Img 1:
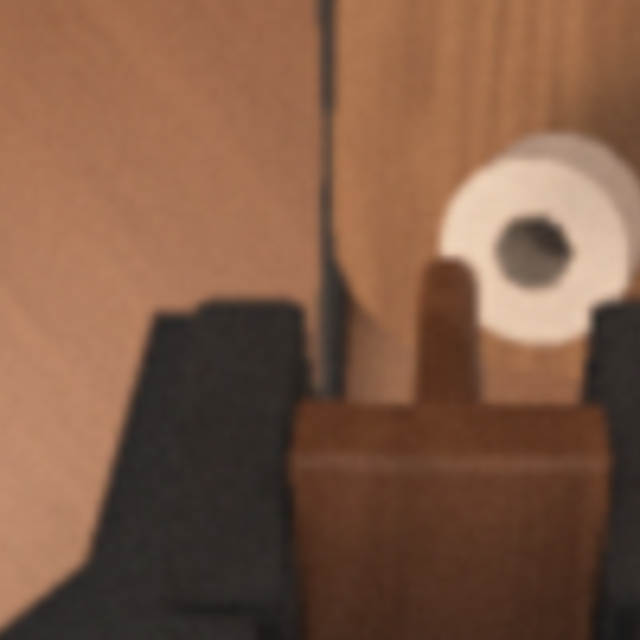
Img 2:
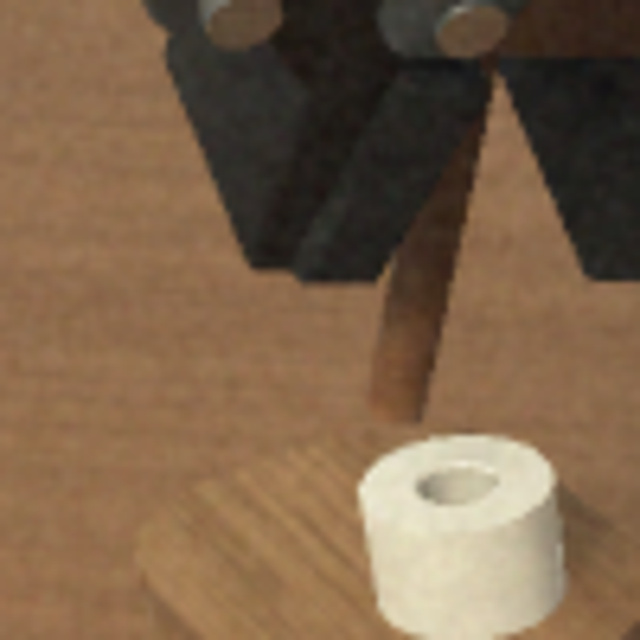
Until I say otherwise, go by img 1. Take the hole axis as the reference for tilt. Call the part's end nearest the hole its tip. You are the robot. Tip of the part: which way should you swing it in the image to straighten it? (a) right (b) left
a
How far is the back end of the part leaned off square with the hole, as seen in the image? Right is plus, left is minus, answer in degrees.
16°
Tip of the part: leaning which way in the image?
Left
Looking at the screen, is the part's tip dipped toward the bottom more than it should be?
No
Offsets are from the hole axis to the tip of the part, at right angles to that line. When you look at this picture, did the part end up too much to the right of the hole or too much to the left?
left
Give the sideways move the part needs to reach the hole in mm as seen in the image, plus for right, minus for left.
+4.5 mm
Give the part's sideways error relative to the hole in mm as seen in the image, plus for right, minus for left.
-4.5 mm
